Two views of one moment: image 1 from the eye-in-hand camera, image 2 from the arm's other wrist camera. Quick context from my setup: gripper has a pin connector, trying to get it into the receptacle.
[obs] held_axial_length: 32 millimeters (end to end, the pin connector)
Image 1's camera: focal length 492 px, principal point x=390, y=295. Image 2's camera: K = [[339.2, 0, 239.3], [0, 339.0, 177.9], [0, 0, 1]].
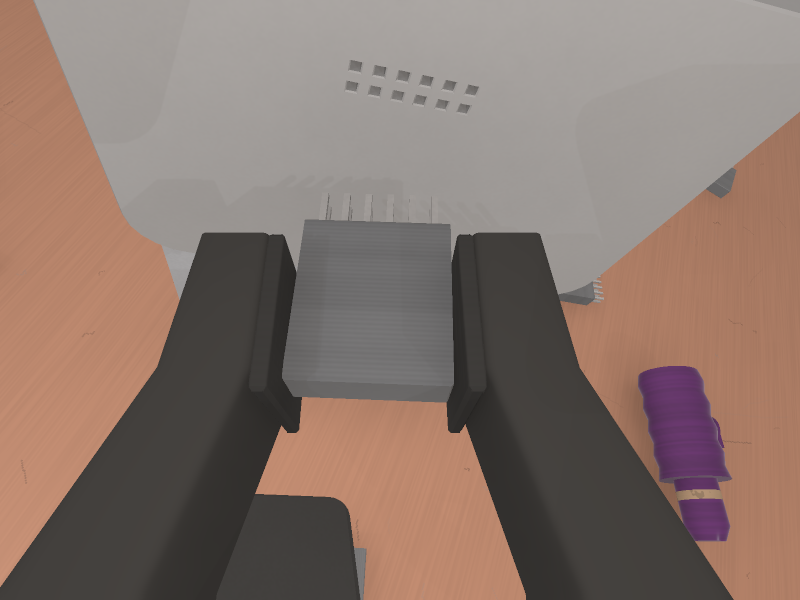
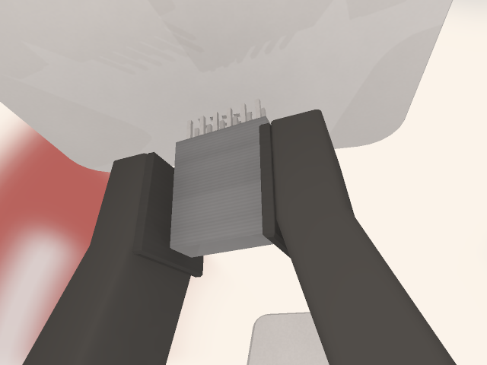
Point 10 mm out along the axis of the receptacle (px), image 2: x=232, y=149
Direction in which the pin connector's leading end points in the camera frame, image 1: [0.04, -0.88, 0.47]
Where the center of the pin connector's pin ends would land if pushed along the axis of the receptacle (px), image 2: x=225, y=84
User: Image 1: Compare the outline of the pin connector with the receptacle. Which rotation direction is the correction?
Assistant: Clockwise
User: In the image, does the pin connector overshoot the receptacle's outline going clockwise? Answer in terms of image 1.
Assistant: No.
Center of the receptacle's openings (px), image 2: x=232, y=120
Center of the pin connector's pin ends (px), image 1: x=380, y=203
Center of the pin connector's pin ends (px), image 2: x=225, y=115
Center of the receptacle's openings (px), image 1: x=412, y=89
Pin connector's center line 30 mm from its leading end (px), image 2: x=229, y=236
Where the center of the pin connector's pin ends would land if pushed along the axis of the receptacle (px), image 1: x=381, y=157
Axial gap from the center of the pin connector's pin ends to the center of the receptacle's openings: 10.0 mm
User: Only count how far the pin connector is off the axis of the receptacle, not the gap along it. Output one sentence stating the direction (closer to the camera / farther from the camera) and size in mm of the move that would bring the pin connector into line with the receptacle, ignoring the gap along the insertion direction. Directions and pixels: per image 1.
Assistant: Move it 14.2 mm closer to the camera.
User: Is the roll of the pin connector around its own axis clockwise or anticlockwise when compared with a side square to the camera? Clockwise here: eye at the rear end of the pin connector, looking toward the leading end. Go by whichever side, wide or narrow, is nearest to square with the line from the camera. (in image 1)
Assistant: Anticlockwise
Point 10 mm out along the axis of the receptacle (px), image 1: x=412, y=139
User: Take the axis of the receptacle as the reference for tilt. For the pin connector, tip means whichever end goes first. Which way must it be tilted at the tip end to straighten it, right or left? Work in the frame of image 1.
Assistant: left
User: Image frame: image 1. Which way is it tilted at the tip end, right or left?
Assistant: right
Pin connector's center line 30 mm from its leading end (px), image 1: x=369, y=378
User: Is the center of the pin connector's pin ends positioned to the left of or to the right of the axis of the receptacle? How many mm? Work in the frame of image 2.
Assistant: Left, 1.7 mm
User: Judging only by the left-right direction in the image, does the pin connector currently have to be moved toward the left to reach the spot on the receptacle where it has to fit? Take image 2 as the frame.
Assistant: No
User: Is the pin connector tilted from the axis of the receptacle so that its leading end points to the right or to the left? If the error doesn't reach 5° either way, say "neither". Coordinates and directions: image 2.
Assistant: neither
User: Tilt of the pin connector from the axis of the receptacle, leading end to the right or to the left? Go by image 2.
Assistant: Left
